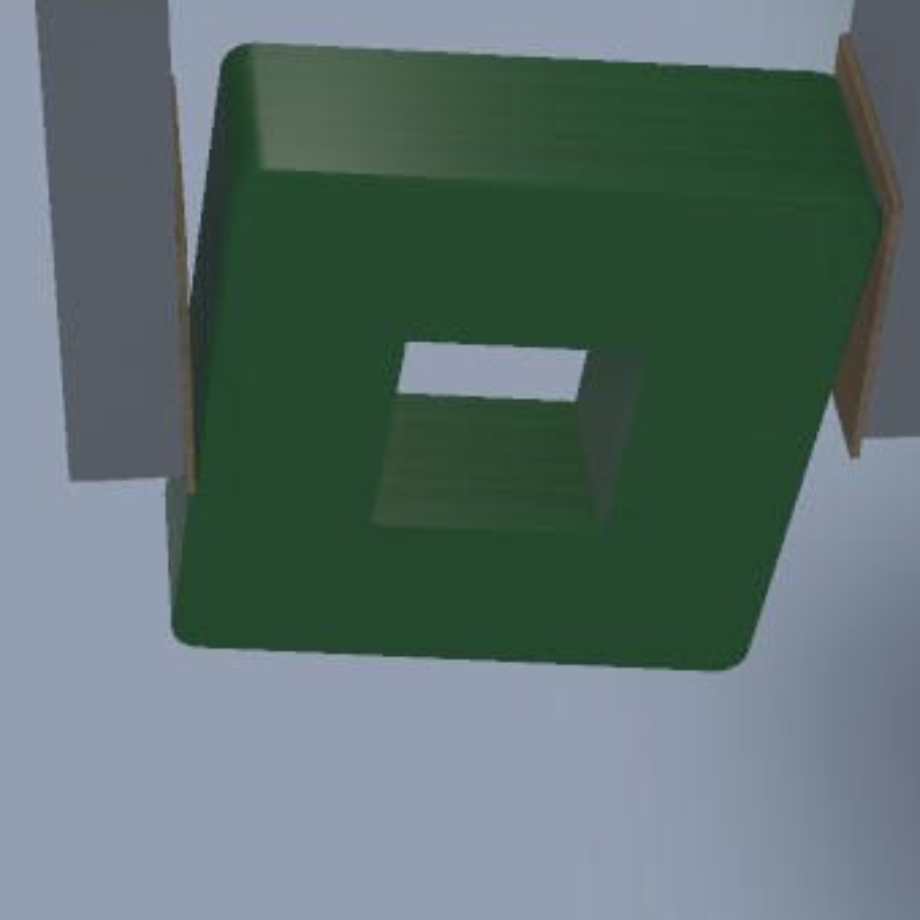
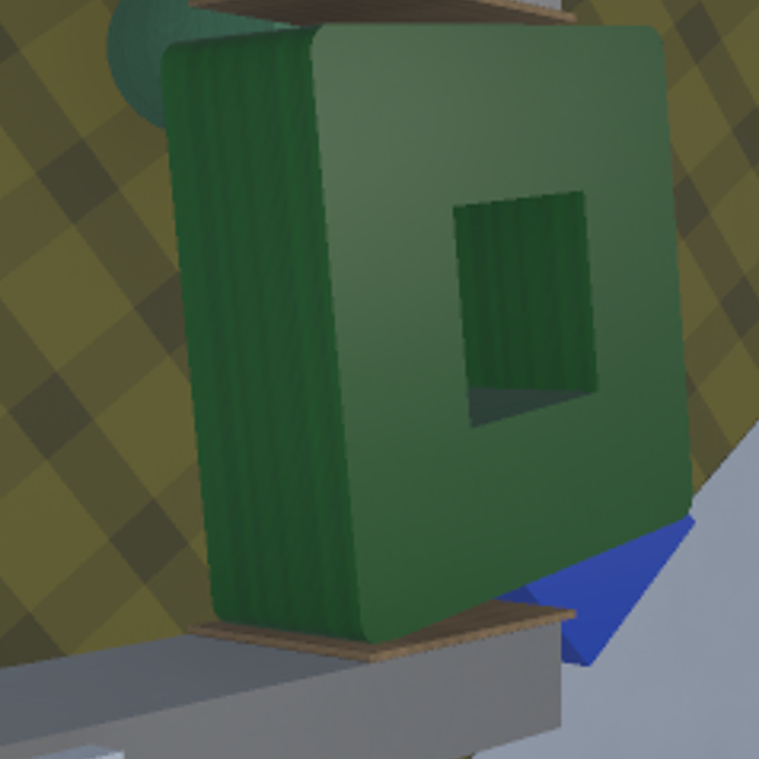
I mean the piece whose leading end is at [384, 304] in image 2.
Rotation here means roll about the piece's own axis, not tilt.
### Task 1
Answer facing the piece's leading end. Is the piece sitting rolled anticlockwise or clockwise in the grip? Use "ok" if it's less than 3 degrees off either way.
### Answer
Clockwise

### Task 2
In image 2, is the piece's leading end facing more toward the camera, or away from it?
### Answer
Away
